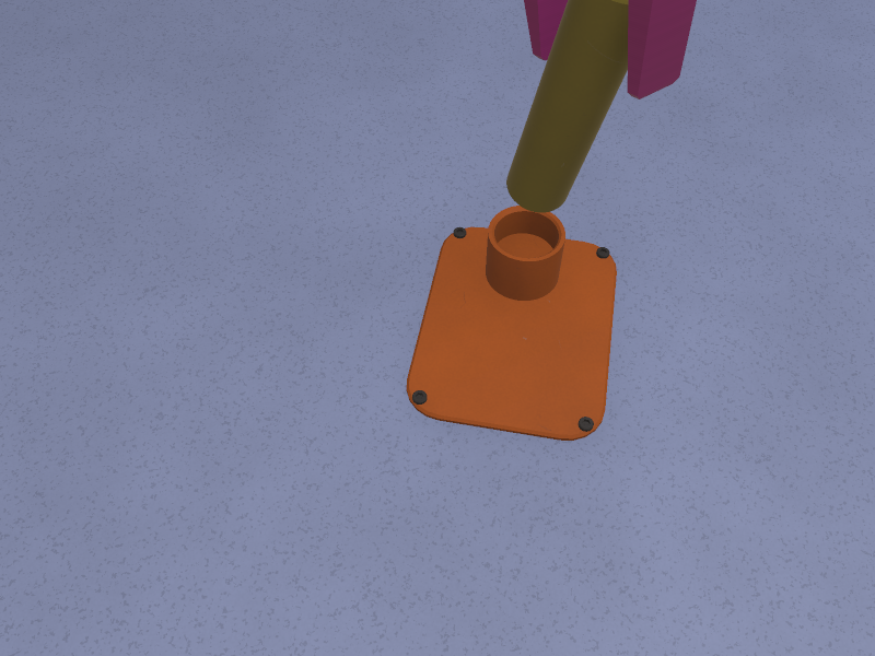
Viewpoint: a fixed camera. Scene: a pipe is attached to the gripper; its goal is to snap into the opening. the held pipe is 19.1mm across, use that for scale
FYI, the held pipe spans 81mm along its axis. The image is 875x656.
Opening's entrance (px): [526, 232]
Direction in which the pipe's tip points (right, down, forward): [-0.14, 0.41, 0.90]

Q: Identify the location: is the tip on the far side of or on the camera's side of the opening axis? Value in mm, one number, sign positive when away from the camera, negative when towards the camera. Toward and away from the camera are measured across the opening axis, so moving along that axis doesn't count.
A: -2.0

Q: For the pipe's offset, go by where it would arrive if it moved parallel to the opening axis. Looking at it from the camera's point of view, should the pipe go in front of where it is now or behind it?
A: behind
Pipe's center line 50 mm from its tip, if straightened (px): [555, 38]
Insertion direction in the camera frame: [-0.01, 0.60, 0.80]
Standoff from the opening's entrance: 22.5 mm
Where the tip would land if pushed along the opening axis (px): [531, 237]

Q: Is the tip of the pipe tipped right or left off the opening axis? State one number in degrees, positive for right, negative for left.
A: -9

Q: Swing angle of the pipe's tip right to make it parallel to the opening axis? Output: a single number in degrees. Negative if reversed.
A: 9

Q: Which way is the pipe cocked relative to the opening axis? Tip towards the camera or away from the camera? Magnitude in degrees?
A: Away, 12°
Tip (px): [537, 185]
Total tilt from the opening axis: 15°
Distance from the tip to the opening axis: 2.5 mm
